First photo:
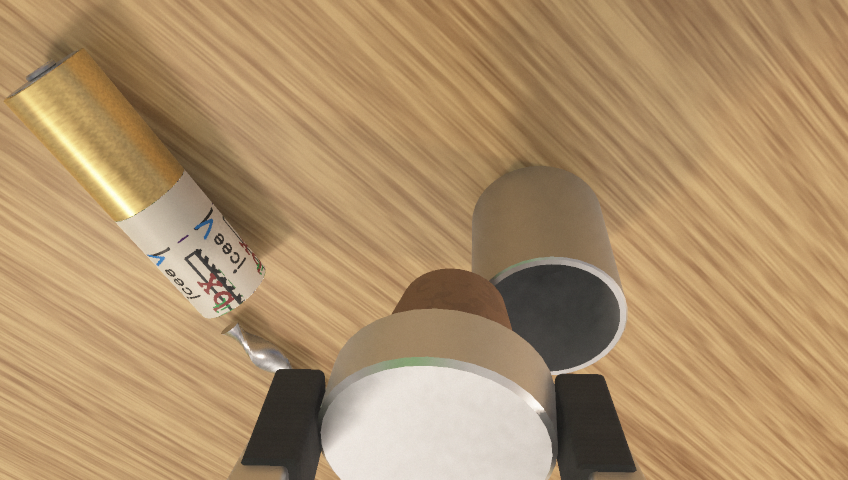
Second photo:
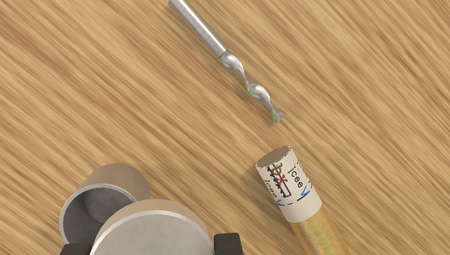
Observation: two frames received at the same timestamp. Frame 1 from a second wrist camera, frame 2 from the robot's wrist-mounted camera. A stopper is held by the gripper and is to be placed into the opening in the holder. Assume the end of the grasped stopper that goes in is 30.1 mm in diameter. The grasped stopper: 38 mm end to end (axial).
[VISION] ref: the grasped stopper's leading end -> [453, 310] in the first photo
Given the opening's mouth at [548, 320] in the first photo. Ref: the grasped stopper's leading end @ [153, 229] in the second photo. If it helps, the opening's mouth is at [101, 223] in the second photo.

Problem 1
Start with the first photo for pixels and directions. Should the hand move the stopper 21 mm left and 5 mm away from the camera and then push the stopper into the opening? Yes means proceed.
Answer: No. That move goes the wrong way. Tilt the stopper's rear end 3 degrees right, pivoting on its leading end. Move the stopper 21 mm right and 5 mm away from the camera. Then push it straight in.
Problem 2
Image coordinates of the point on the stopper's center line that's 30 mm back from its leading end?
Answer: [439, 416]
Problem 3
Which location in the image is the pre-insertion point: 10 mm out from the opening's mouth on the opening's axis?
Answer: [552, 352]
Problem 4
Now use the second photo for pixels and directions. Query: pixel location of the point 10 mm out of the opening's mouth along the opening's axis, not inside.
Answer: [97, 233]
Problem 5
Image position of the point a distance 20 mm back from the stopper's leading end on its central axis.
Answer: [153, 249]
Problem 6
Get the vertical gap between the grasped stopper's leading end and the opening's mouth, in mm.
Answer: 2 mm
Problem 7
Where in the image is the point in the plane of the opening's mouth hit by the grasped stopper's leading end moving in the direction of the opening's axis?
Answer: [153, 227]
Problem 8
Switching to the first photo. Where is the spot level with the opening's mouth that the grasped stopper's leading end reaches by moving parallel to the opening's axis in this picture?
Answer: [453, 305]
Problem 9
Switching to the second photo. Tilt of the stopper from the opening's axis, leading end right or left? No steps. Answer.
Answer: Left
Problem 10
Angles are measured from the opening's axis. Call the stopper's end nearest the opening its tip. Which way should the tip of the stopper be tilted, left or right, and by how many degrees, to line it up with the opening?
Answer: Right, 3 degrees
